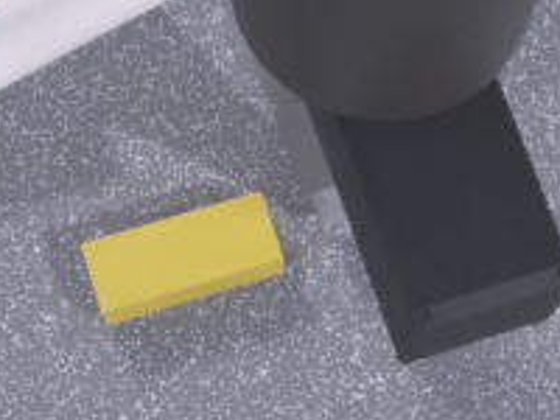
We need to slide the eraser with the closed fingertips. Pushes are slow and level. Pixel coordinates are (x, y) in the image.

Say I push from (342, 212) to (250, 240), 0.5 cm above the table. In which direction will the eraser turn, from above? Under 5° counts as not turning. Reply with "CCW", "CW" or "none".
none
